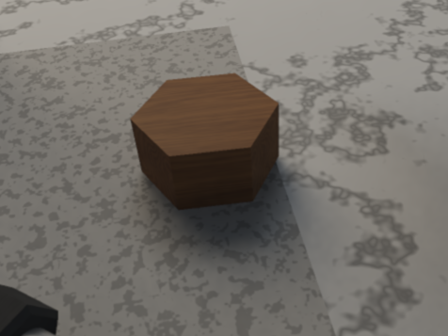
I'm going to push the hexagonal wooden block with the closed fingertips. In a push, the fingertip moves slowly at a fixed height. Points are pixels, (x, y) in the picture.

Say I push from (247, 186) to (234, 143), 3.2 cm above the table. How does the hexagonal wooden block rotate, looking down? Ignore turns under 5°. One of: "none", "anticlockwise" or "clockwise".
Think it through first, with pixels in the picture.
In the picture, it goes mostly up.
The center of mass is at (208, 138). Projected to the push's height, it's at (206, 124).
The push's line passes right of the center of mass.
Pushing up, right of the center of mass, turns it counterclockwise.
Answer: anticlockwise
